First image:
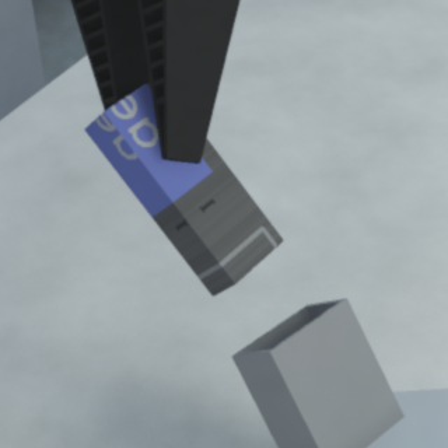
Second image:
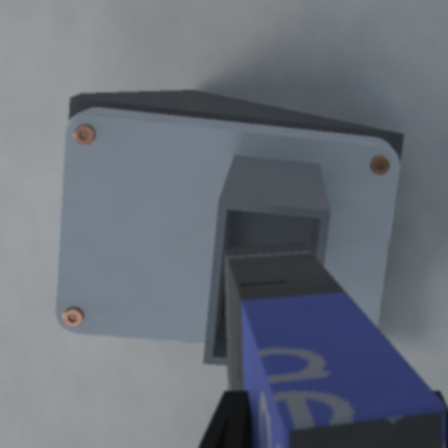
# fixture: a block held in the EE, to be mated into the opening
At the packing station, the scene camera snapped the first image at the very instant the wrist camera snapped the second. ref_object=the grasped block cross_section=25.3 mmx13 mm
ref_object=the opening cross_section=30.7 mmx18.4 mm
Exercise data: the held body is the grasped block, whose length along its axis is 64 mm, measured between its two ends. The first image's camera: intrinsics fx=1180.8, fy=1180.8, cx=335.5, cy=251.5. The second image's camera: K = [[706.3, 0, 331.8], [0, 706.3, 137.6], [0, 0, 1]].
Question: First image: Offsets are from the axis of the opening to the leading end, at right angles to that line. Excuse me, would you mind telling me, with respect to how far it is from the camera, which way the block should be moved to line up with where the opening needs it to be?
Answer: Farther from the camera

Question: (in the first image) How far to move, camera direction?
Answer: 1.9 mm away from the camera.

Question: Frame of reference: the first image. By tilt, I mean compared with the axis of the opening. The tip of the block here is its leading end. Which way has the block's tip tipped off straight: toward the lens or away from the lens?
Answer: Toward the lens, by 2.9°.

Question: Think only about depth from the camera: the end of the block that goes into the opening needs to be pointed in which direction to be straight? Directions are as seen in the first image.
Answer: Away from the camera

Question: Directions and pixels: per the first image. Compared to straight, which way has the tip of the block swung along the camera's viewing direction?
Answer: Toward the camera

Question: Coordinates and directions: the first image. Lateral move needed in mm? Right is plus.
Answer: 3.1 mm

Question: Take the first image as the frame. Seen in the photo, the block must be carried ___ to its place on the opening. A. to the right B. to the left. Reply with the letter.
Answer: A

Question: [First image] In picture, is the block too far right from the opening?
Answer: No

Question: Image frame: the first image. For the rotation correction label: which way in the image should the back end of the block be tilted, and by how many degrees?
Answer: Right, 10.7°

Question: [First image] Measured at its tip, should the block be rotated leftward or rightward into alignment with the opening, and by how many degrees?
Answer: Leftward, 10.7°

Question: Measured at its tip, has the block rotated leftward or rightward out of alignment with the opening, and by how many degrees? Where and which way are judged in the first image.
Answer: Rightward, 10.7°
